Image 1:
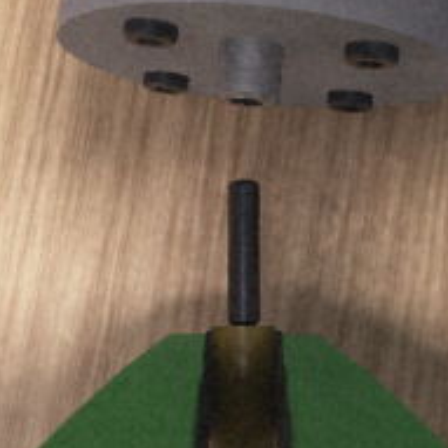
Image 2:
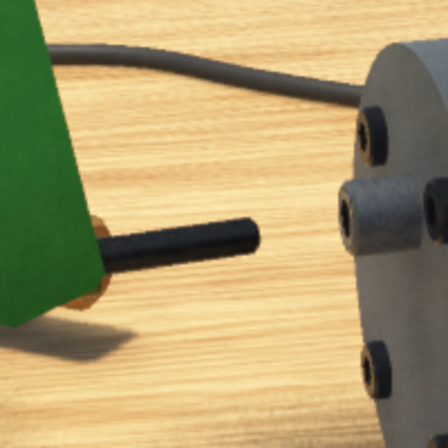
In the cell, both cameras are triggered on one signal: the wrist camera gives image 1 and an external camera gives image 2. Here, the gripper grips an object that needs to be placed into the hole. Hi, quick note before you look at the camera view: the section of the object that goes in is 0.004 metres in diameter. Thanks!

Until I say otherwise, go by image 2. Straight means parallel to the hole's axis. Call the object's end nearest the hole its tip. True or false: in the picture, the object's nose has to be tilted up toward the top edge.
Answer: False

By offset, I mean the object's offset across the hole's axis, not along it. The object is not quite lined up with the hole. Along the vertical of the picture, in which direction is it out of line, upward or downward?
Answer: Downward

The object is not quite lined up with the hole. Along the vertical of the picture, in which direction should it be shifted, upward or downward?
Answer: Upward

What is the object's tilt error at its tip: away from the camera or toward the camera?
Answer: The tip is off by 5° away from the camera.

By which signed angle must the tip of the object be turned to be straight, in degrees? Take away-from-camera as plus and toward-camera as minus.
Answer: -5°
